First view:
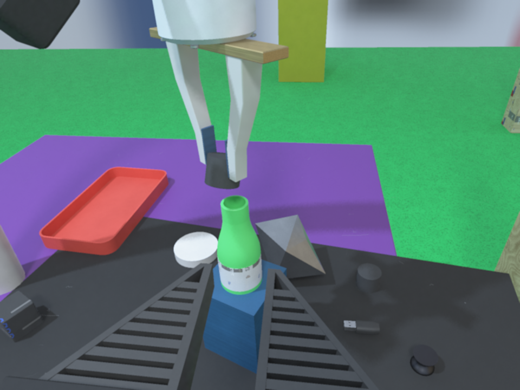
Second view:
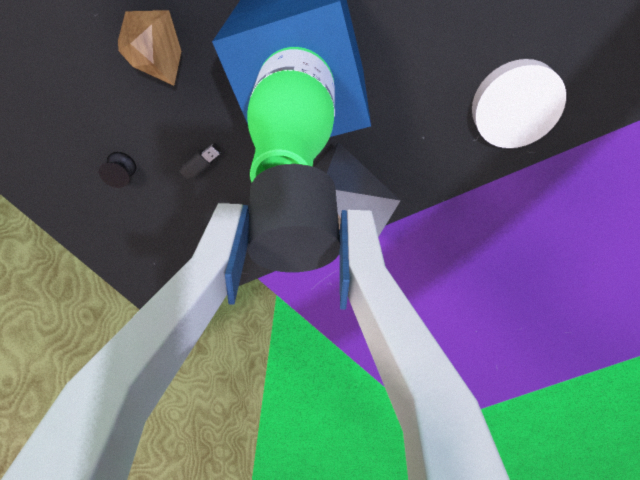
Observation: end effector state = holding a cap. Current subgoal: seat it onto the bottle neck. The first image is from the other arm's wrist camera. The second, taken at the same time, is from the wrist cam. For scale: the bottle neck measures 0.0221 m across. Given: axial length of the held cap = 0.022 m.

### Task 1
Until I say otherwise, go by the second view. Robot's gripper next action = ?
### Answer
Swing the cap's back end 8° left and 18° toward the camera, pivoting on its leading end. Move the cap 4.7 mm left and 6.9 mm away from the camera. Then push it straight on.
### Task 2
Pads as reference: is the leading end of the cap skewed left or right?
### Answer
left
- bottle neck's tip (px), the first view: (234, 202)
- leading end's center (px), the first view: (222, 184)
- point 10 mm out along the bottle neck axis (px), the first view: (233, 191)
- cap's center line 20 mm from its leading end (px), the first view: (225, 158)
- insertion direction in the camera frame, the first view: [0.03, 0.83, 0.55]
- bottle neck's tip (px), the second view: (280, 177)
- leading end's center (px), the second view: (293, 191)
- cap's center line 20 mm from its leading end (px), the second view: (294, 245)
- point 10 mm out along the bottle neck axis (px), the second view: (278, 193)
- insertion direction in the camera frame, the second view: [0.01, -0.64, 0.77]
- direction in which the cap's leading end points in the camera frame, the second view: [-0.06, -0.85, 0.52]
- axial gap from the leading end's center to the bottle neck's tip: 17.5 mm
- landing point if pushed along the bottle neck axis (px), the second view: (296, 163)
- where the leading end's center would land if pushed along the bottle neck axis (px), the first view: (224, 202)
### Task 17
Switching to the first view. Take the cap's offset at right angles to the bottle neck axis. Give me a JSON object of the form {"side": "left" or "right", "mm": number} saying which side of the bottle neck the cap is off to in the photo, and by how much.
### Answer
{"side": "left", "mm": 8.3}
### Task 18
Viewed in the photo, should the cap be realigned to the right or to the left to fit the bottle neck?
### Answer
Right
